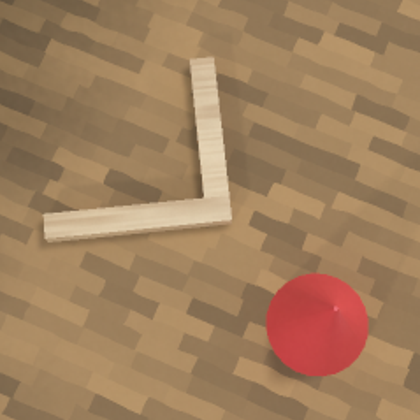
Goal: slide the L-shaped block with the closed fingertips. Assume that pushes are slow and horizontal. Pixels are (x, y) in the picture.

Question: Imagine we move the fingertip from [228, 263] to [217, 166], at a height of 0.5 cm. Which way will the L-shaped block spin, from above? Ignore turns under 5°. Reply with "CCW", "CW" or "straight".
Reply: CCW
